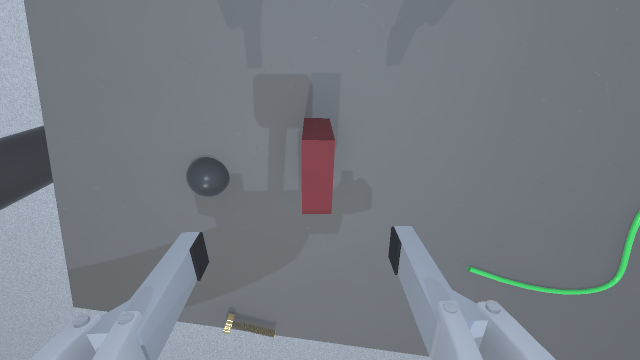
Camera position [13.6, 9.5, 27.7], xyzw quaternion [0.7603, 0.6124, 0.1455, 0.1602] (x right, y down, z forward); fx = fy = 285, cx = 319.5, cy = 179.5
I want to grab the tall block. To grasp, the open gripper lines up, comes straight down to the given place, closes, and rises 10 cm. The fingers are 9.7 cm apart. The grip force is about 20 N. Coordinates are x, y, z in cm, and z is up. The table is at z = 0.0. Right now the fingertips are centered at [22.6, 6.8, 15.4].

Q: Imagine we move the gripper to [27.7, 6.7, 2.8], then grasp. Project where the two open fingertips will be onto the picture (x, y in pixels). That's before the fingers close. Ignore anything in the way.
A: [267, 207] and [363, 204]

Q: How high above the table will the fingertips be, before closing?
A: 2.8 cm

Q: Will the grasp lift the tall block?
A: No.
